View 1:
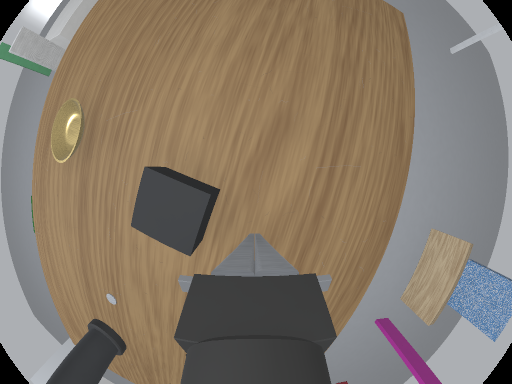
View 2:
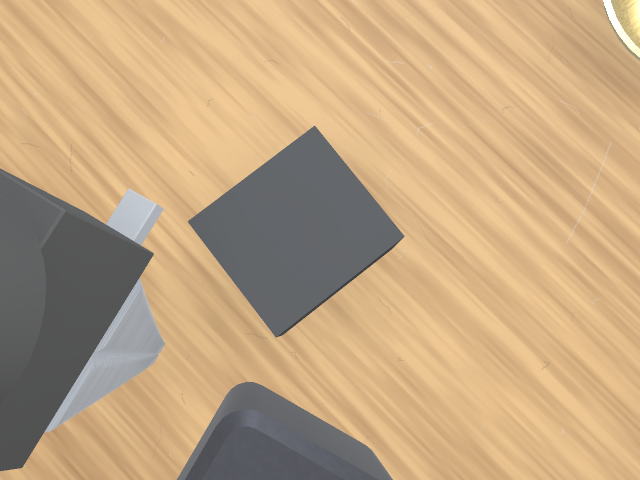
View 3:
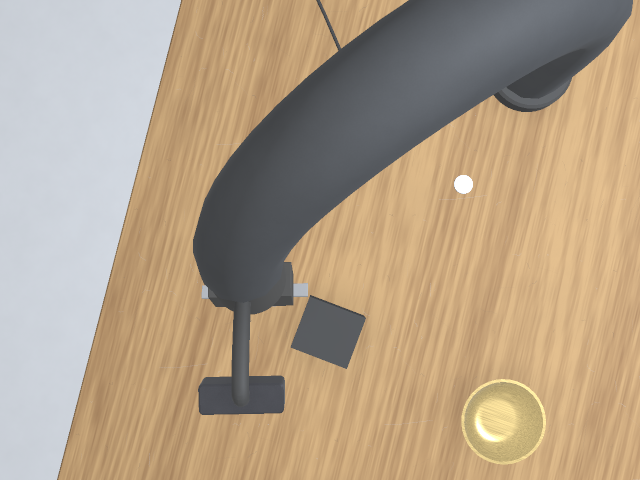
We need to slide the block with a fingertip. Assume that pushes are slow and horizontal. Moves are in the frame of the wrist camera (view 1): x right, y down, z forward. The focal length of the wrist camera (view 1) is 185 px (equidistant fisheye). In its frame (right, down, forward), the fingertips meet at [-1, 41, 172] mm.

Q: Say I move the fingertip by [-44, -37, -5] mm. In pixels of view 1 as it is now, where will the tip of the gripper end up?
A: [206, 196]

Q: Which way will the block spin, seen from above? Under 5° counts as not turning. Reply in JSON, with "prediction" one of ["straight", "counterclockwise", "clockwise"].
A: {"prediction": "counterclockwise"}
